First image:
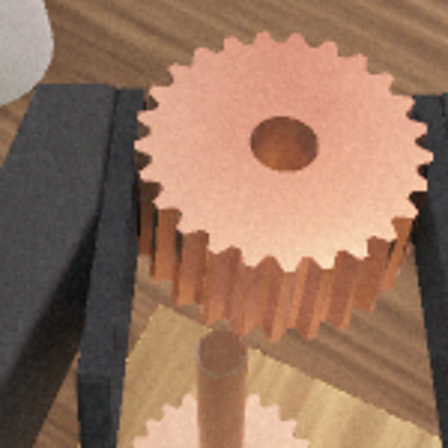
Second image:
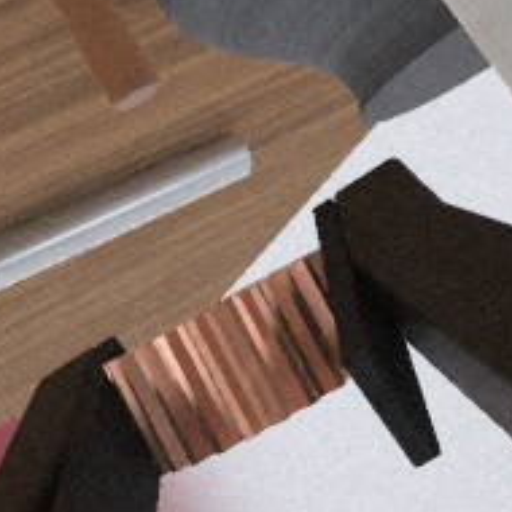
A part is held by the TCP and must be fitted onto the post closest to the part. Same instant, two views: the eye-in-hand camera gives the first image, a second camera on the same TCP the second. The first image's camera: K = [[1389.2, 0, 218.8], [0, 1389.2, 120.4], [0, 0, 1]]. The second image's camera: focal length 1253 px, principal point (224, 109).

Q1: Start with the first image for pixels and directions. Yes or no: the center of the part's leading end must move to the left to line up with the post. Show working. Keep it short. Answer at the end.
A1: Leading end at (271, 218), post at (221, 352)
Gap along the axis ≈ 20.9 mm
Pushed straight on, it lands at (264, 311)
Its miss has a component of 41.6 px to the right
Scale that way ≈ 9.56 px/mm
Offset = 41.6 / 9.56 = 4.4 mm
Answer: Yes
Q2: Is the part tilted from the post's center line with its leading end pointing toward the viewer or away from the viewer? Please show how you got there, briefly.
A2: Leading end at (271, 218)
10 mm back along its center line: (282, 154)
If it were straight, that would be at (274, 164)
The difference has a component of 10.8 px away from the viewer
At about 9.94 px/mm, that's 10.8 / 9.94 = 1.1 mm
Its rear end leans asin(1.1 / 10) = 6° that way, so its leading end points toward the viewer
Answer: Toward
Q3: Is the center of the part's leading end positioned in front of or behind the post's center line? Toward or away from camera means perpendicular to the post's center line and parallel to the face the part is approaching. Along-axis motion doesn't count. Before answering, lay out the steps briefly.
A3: The first image: leading end at (271, 218), post at (221, 352)
The second image: leading end at (219, 302), post at (138, 97)
Let g be the gap along the axis, d the offset away from the first image's camera, and s the offset to the right in the first image
s ≈ 4.3 mm
In the first image it looks 12.2 mm out along the axis: 0.38 g + 0.92 d - 0.04 s = 12.2
In the second image it looks 21.6 mm out along the axis: 0.96 g + 0.27 d + 0.05 s = 21.6
Solving: g = 20.9 mm, d = 4.8 mm
Answer: Behind
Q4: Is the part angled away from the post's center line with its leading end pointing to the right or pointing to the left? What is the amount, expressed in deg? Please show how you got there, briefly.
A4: Leading end at (271, 218)
10 mm back along its center line: (282, 154)
If it were straight, that would be at (274, 164)
The difference has a component of 7.4 px to the right
At about 11.53 px/mm, that's 7.4 / 11.53 = 0.6 mm
Its rear end leans asin(0.6 / 10) = 3° that way, so its leading end points to the left
Answer: 3° left
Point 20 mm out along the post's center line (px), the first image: (222, 267)
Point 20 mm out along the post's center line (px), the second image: (241, 271)
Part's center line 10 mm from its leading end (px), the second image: (267, 393)
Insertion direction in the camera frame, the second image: [-0.51, -0.83, 0.23]
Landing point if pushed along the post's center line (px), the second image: (116, 126)
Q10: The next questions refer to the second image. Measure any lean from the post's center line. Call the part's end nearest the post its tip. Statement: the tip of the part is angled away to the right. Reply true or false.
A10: true
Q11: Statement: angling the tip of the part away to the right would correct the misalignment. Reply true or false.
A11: false
